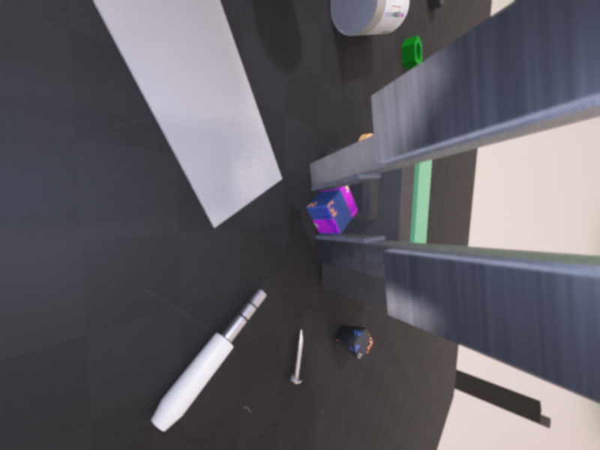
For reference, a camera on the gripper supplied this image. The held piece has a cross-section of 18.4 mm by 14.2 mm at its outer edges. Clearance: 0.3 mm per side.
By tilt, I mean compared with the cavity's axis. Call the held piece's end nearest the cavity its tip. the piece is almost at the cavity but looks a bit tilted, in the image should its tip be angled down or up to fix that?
its tip should be angled down.
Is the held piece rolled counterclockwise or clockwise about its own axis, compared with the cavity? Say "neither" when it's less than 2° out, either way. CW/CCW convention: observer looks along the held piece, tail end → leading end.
counterclockwise
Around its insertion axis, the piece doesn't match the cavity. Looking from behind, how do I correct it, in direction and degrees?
Clockwise by 8°
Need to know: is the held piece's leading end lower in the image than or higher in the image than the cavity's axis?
lower
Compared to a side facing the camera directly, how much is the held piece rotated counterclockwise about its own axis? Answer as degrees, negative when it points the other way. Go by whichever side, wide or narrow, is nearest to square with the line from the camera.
-36
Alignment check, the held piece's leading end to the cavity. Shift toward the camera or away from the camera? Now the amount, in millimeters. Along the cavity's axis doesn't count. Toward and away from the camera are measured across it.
0.7 mm away
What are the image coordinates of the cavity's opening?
[350, 194]
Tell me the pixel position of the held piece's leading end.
[342, 197]
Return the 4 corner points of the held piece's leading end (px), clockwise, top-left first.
[327, 186], [346, 183], [357, 209], [338, 210]
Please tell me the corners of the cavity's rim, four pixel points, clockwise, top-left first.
[340, 179], [362, 178], [361, 211], [339, 210]
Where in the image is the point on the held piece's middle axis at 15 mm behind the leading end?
[329, 212]
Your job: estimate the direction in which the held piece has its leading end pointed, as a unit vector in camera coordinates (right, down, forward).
[0.54, -0.61, 0.58]
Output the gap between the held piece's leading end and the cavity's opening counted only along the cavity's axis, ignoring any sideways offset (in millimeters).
11.0
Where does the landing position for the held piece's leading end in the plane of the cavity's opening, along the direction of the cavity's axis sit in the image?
[351, 197]
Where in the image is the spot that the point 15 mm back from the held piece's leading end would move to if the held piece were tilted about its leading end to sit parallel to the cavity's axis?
[327, 197]
